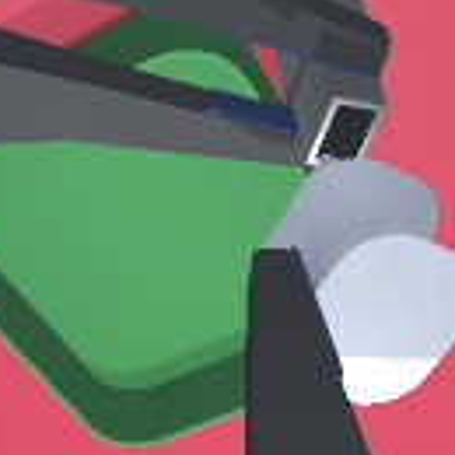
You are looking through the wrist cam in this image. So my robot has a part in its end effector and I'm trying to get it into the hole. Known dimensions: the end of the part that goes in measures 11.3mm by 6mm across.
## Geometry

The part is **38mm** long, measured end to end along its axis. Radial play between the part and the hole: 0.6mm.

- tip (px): (320, 185)
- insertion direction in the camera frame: [0.03, -0.69, 0.73]
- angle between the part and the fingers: 0°
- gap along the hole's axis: 15 mm
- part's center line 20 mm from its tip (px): (349, 251)
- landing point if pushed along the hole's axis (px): (308, 131)
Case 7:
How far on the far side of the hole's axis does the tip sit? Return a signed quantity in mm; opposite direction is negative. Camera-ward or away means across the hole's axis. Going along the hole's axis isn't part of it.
-3
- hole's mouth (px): (345, 135)
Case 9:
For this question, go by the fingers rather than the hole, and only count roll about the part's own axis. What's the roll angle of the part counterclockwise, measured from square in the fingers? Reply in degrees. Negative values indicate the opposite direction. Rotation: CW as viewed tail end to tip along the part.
-24
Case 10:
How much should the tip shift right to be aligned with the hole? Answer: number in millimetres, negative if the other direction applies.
6
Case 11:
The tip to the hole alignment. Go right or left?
right
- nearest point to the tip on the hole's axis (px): (359, 189)
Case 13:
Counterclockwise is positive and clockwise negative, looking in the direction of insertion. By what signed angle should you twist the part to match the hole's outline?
+15°
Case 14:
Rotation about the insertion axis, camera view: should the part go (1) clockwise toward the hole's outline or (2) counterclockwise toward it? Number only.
2
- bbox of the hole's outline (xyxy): [314, 103, 378, 165]
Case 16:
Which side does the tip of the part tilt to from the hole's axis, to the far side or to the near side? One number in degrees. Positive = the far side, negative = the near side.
8
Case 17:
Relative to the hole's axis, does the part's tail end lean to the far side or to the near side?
near side
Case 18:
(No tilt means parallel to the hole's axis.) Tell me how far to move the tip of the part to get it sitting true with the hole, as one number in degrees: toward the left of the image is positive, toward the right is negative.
-6°
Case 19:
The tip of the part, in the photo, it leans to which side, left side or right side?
left
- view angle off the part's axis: 34°
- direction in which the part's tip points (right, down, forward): [-0.03, -0.55, 0.83]
